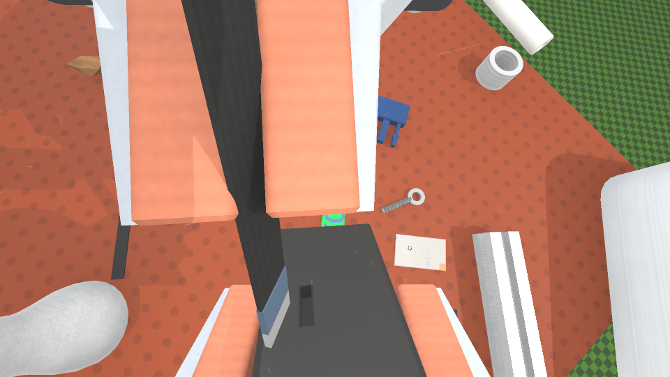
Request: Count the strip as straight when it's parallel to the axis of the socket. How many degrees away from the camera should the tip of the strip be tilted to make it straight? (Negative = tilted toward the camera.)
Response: -7.1°
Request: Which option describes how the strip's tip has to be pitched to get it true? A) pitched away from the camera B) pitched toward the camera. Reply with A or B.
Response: B
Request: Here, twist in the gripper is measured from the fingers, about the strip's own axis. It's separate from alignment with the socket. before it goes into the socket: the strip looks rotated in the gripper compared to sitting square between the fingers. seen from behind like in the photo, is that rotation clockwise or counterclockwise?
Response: clockwise
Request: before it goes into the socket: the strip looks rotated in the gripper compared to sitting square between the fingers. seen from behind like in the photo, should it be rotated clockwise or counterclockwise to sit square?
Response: counterclockwise
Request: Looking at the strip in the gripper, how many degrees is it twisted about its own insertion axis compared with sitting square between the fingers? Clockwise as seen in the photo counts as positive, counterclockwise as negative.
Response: 20.1°
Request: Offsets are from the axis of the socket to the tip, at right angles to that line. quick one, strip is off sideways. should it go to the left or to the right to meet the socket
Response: to the right
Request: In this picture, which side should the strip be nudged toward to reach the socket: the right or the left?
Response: It should be nudged toward the right.
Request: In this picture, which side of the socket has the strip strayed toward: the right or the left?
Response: It has strayed toward the left.
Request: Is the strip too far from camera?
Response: No
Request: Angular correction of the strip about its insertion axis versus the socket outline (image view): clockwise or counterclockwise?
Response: counterclockwise
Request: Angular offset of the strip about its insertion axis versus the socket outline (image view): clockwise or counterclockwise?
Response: clockwise
